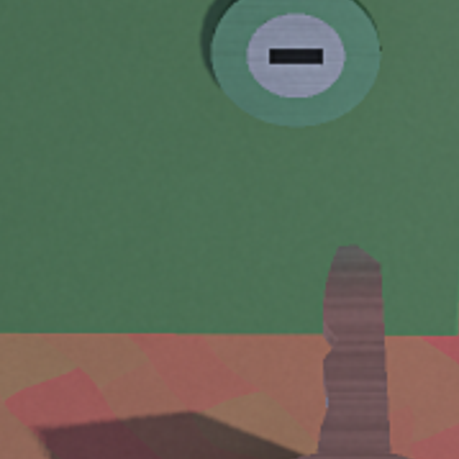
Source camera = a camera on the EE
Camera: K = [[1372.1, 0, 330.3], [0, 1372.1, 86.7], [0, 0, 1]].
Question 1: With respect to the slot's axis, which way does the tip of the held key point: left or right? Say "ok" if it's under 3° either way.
ok
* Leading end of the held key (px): (347, 253)
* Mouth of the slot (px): (295, 56)
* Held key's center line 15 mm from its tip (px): (350, 352)
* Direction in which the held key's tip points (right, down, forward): [0.00, -0.53, 0.85]
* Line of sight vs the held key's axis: 39°
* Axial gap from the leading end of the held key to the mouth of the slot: 39.9 mm
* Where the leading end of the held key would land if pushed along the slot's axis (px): (344, 58)
